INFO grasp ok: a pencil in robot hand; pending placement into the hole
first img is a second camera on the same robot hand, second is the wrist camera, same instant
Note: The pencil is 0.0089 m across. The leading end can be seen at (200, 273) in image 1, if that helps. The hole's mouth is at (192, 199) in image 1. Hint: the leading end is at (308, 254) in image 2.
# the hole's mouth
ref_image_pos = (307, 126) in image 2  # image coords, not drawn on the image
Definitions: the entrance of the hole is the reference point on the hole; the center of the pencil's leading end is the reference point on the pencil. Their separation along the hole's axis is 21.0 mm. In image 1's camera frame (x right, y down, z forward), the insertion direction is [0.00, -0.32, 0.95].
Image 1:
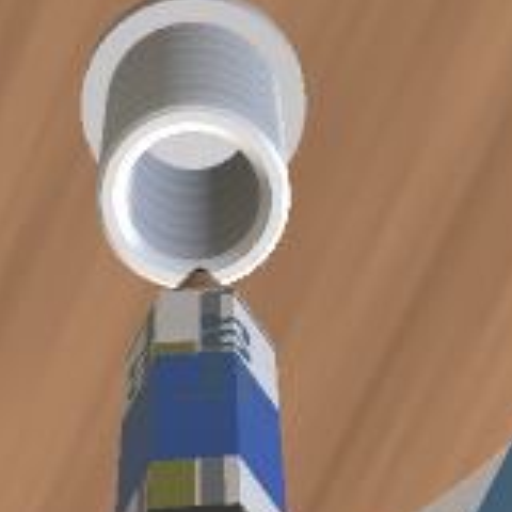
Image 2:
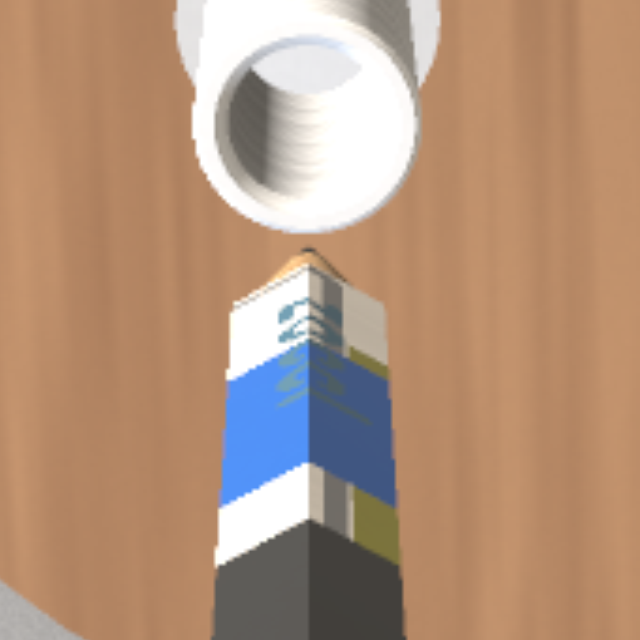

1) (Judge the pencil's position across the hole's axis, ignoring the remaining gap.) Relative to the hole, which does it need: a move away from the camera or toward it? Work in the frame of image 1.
away
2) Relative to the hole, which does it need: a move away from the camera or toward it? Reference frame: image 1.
away
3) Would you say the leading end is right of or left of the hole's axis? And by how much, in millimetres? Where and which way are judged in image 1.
right, 0.5 mm
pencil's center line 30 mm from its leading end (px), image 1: (200, 441)
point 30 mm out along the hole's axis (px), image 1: (191, 337)
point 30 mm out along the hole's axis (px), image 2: (307, 284)
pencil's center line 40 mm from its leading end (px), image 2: (308, 536)
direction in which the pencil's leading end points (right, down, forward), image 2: [0.00, -0.32, 0.95]
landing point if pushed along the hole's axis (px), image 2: (308, 147)
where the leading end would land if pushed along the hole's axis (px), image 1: (199, 182)
